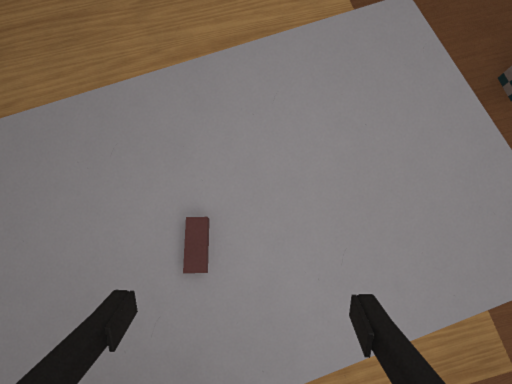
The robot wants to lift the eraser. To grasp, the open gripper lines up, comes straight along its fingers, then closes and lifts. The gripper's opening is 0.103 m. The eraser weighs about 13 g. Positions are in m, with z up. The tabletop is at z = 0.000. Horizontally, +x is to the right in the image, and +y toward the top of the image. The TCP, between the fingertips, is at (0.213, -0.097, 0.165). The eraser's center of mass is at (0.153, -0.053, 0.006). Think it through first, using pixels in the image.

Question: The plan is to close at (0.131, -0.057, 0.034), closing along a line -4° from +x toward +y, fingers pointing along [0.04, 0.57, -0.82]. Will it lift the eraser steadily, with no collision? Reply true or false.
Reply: Open fingertips: (114, 242) and (220, 249)
Their height above the table: 0.034 m
Way in: clear.
Between the pads: nothing. They close 0.021 m short of it.
Answer: false
